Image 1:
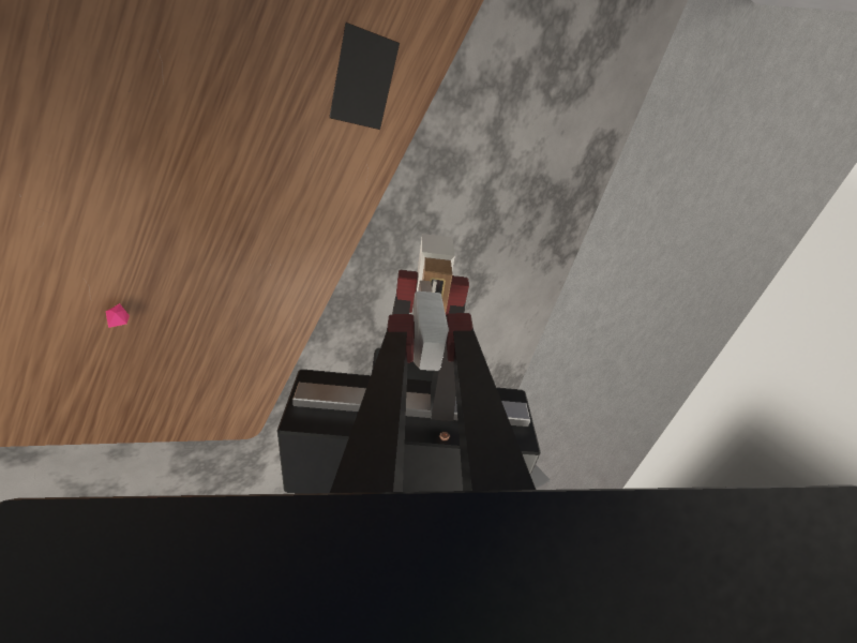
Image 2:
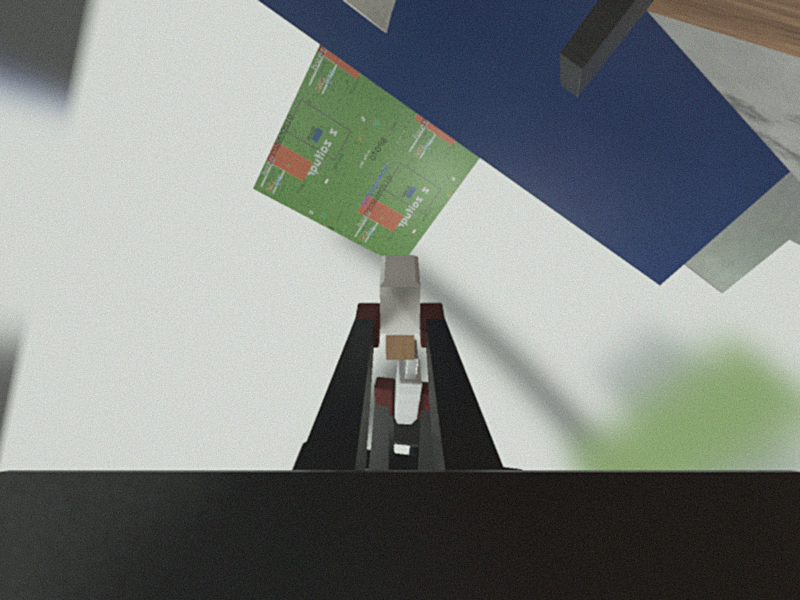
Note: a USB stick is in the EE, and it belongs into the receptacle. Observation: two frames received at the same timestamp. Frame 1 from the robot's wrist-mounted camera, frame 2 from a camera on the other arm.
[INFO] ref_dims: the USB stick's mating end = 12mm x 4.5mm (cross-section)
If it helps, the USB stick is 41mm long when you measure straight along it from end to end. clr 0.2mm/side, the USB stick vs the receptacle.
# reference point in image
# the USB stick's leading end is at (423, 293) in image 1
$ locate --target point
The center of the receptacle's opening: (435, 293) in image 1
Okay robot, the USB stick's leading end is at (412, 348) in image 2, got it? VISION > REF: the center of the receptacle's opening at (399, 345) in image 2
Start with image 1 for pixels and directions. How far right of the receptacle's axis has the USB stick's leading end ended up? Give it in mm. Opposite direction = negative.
-5.0
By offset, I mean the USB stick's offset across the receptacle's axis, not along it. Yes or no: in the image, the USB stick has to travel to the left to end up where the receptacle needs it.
No
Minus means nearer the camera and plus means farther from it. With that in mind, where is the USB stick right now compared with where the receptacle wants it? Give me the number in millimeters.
-1.0 mm
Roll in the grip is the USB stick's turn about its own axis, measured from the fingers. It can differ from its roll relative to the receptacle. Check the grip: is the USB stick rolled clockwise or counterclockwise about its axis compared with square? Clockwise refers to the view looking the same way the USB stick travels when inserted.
clockwise
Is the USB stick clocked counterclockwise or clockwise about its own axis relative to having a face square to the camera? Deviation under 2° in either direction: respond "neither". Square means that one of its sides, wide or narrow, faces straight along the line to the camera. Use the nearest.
clockwise
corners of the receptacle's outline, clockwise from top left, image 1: (431, 279), (443, 280), (439, 306), (427, 305)
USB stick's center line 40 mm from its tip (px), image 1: (431, 355)
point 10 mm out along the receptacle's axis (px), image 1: (436, 305)
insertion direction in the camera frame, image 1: [-0.01, -0.55, 0.84]
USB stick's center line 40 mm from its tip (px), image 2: (404, 413)
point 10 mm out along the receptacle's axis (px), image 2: (399, 363)
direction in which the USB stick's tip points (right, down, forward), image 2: [0.07, -0.83, -0.56]
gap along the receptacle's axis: 2.0 mm
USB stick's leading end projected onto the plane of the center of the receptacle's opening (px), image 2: (412, 344)
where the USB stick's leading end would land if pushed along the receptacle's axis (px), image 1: (423, 291)
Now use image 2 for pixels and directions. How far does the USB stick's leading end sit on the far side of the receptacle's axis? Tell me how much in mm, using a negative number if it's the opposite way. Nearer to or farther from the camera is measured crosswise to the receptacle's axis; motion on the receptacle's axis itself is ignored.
0.4
